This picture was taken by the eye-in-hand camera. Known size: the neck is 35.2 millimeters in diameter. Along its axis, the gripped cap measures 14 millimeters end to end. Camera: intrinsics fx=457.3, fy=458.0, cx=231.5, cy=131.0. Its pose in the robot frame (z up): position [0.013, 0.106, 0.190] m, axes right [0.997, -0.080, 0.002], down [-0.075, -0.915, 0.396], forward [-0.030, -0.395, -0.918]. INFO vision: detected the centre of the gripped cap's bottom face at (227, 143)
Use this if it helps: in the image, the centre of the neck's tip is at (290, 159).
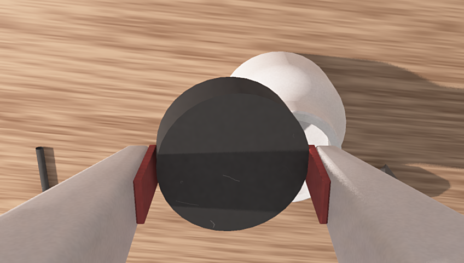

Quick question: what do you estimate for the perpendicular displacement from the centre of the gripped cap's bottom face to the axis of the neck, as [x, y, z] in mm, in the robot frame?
[20.3, -16.2, 0.0]
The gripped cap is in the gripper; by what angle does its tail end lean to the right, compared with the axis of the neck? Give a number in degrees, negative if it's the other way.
8
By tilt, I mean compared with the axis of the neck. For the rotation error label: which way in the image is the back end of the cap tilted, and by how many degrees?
Right, 8°
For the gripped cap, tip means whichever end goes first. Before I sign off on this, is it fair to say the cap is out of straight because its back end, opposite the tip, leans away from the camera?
Yes
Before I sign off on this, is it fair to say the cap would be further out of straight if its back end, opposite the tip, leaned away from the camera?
Yes
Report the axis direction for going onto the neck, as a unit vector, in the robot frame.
[0.00, 0.00, -1.00]
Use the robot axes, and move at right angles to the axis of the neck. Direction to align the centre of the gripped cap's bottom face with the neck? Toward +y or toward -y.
-y
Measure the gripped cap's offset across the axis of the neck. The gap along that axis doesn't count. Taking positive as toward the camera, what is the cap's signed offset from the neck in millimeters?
+17.6 mm
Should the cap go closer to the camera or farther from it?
Farther
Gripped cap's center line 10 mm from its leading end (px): (232, 159)
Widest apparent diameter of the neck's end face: 99 px
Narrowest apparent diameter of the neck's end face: 87 px
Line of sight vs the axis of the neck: 28°
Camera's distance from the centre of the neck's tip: 15.8 cm
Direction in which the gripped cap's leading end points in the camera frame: [-0.15, -0.40, 0.90]
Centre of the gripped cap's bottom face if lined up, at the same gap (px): (298, 187)
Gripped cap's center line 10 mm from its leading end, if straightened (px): (226, 159)
